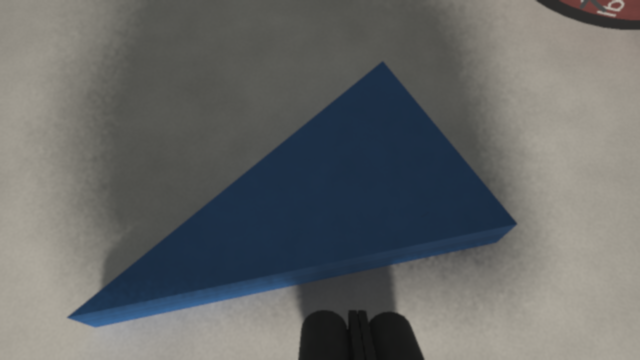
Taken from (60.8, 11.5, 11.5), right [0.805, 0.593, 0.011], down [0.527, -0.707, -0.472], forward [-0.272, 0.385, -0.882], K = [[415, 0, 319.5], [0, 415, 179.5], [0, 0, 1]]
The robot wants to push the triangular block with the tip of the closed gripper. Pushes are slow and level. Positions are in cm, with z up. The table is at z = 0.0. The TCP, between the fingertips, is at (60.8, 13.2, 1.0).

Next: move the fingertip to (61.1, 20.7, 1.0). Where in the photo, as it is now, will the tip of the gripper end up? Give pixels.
(502, 133)

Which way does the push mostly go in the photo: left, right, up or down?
up

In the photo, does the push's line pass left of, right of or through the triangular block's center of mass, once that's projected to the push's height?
Right of it

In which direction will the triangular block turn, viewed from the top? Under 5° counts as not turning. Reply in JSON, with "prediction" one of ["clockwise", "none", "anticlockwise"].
{"prediction": "anticlockwise"}
